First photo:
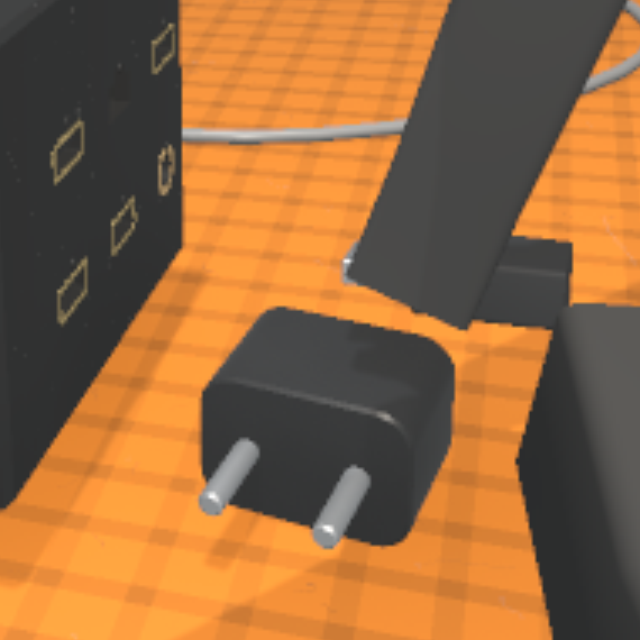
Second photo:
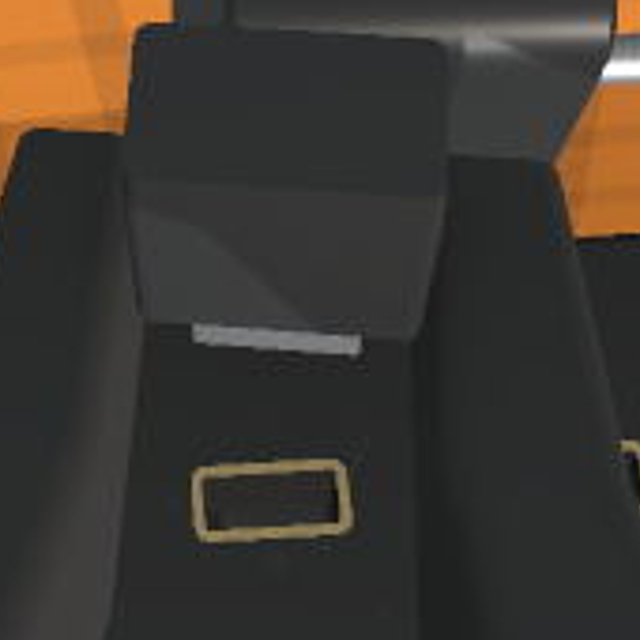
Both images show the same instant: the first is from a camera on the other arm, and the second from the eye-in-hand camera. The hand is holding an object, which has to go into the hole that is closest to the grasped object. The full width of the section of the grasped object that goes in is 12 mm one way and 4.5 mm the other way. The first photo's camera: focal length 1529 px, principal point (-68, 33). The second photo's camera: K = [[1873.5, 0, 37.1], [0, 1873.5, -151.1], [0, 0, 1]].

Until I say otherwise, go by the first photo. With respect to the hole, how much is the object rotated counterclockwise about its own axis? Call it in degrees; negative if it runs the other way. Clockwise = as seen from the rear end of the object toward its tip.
-8.5

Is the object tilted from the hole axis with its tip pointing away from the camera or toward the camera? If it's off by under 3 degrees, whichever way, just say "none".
none

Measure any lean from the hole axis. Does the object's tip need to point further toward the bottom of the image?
No

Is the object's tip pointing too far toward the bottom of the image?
Yes
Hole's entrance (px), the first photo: (123, 225)
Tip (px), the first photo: (348, 261)
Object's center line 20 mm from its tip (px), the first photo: (467, 274)
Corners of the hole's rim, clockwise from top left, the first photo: (133, 200), (134, 223), (113, 251), (112, 227)
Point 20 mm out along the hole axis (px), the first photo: (228, 239)
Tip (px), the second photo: (276, 320)
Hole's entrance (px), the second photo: (270, 499)
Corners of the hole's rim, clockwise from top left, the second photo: (200, 477), (335, 468), (342, 523), (205, 531)
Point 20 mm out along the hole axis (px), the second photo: (271, 428)
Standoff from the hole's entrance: 42 mm
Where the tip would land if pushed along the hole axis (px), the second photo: (273, 489)
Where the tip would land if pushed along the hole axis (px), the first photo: (123, 230)

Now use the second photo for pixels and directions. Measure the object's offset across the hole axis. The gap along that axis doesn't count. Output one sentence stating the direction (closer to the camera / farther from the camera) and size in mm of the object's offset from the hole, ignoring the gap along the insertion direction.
The object is 1 mm farther from the camera.

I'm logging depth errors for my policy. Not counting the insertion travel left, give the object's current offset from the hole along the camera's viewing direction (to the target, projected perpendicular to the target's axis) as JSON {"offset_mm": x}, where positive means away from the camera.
{"offset_mm": 1}
